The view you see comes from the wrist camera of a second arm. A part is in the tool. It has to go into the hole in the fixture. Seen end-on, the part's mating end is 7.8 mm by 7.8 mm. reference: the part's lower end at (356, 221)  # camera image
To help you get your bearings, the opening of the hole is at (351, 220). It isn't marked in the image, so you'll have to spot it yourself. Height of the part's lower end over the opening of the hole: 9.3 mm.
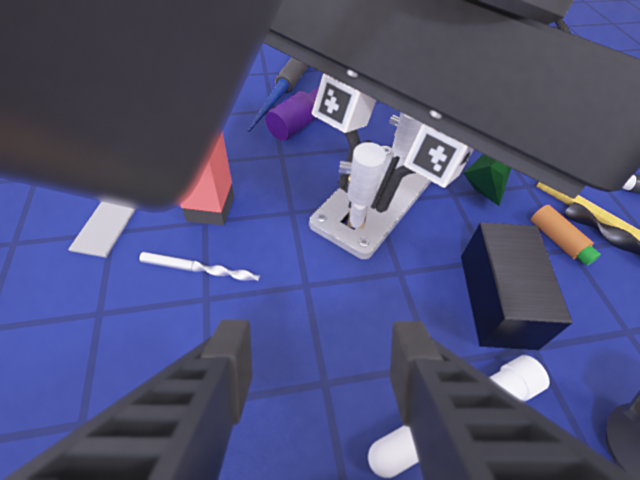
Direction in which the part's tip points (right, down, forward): [-0.03, 0.55, 0.84]
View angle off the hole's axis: 40.8 degrees
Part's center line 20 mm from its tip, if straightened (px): (361, 191)
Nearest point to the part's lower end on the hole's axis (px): (353, 208)
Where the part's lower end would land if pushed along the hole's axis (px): (354, 233)

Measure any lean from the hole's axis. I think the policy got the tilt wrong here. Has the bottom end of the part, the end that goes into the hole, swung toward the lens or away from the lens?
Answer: away

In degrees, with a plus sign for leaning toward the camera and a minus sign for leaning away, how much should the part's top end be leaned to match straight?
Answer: -3.7°

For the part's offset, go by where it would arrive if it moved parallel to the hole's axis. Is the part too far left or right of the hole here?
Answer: right

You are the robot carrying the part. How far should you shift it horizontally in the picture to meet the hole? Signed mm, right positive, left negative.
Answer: -2.4 mm

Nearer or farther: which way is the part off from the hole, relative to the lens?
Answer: Nearer

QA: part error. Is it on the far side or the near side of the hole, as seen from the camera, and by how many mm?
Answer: Near side, 7.9 mm

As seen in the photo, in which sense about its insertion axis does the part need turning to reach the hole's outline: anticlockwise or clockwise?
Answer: clockwise

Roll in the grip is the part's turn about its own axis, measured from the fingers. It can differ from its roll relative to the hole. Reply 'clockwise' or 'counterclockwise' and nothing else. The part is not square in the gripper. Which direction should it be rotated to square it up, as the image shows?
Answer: clockwise

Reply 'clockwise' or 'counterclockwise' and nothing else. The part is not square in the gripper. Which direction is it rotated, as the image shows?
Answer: counterclockwise
